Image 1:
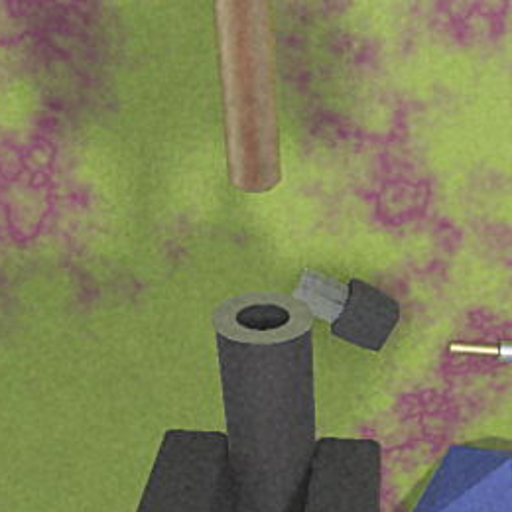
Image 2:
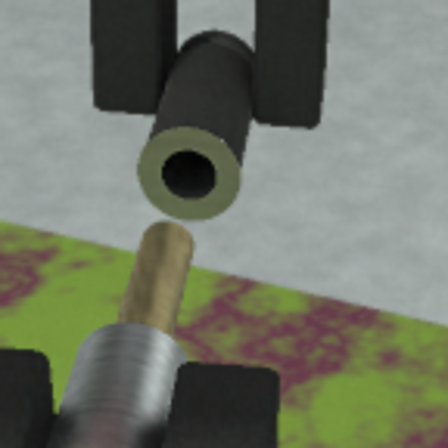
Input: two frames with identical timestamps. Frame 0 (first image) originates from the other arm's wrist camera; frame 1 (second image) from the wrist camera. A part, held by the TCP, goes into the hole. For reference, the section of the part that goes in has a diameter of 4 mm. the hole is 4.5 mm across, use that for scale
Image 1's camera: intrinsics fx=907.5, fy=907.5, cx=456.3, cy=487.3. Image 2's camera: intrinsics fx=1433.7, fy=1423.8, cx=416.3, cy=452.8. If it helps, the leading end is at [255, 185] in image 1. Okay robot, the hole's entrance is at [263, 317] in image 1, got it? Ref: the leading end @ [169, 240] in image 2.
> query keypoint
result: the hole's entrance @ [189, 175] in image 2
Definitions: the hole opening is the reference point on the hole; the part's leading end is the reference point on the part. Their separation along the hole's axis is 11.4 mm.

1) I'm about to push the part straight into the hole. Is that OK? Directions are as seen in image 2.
Yes. It's lined up and straight, so guide it straight in.
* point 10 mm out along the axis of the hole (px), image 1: [254, 203]
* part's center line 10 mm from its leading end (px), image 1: [245, 44]
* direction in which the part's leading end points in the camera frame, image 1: [-0.07, 0.76, 0.64]
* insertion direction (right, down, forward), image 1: [-0.07, 0.76, 0.65]
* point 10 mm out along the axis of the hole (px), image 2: [173, 232]
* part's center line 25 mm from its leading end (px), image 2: [116, 433]
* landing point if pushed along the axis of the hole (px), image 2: [187, 174]
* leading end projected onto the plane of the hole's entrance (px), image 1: [265, 317]
